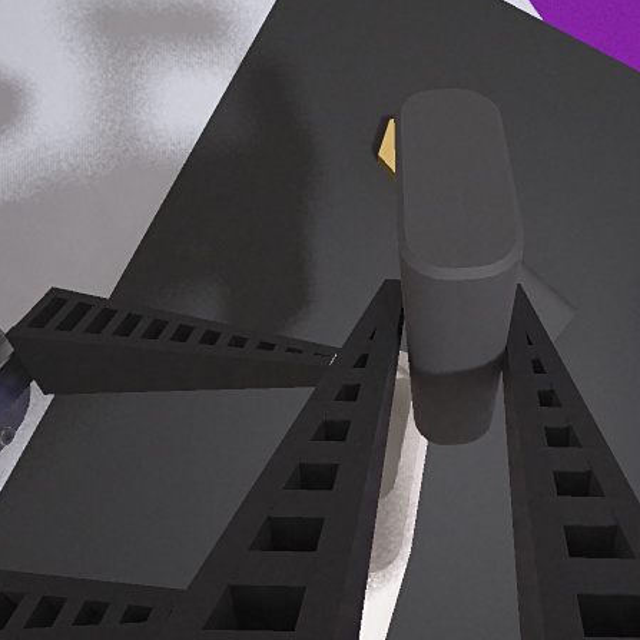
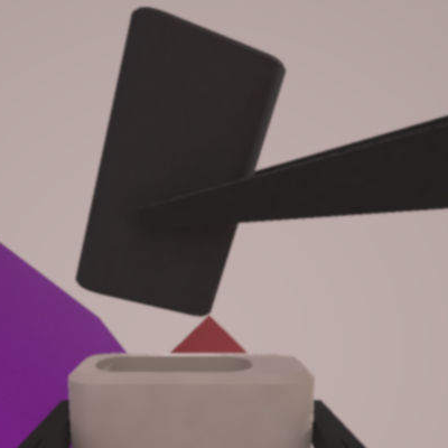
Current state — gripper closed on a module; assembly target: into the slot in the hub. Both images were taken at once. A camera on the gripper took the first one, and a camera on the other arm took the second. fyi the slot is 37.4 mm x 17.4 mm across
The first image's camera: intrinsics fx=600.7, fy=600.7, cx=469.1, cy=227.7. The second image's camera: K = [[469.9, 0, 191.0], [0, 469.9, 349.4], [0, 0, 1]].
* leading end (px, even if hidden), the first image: (449, 363)
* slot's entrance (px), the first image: (367, 423)
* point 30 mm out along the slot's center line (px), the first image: (382, 328)
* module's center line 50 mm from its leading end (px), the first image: (452, 218)
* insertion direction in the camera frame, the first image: [-0.20, 0.80, 0.57]
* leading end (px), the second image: (143, 297)
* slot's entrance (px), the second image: (174, 363)
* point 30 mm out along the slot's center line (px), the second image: (173, 235)
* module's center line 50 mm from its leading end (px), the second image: (196, 95)
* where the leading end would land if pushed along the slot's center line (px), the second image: (144, 351)
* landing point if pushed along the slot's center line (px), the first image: (438, 404)

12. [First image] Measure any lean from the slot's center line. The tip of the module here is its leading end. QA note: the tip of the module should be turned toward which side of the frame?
Left

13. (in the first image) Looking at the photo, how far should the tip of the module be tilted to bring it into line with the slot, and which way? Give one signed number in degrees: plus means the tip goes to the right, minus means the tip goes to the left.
-7°

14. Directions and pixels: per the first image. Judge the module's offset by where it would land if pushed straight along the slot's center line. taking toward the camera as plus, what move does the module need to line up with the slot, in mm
+8.7 mm

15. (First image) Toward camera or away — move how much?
8.7 mm toward the camera.

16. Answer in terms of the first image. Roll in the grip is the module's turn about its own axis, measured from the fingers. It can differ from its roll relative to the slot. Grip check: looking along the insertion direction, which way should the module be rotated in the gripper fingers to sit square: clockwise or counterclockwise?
Clockwise

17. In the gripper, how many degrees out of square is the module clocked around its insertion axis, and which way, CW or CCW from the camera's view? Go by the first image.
6° CCW

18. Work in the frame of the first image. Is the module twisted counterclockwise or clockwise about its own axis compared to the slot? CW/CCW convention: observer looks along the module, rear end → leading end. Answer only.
counterclockwise

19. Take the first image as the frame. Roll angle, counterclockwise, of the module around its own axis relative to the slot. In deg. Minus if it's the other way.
12

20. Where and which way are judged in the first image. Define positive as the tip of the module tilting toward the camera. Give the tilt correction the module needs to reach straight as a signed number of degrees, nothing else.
16
